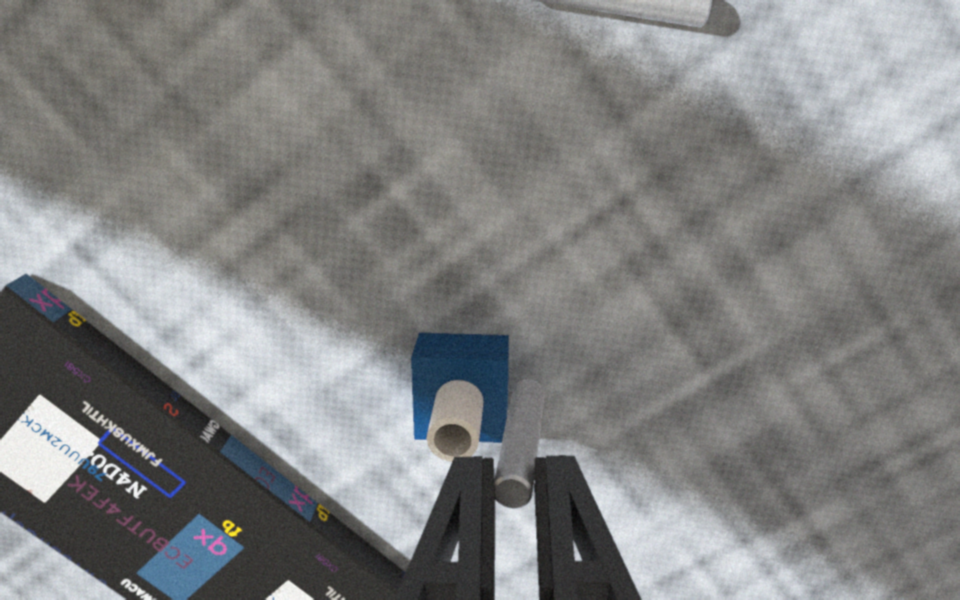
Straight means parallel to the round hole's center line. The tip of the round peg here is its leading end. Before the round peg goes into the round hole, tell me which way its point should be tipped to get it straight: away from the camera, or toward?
Toward

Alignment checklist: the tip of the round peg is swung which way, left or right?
right

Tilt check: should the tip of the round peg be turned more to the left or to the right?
left

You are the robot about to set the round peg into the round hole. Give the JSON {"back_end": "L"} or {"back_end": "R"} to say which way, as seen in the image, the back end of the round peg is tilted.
{"back_end": "L"}

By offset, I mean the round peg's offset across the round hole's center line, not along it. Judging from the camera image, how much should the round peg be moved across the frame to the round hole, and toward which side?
12 mm toward the left

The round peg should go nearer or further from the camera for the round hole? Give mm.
Further, 11 mm.

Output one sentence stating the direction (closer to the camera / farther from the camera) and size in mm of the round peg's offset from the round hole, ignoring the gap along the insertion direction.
The round peg is 11 mm closer to the camera.
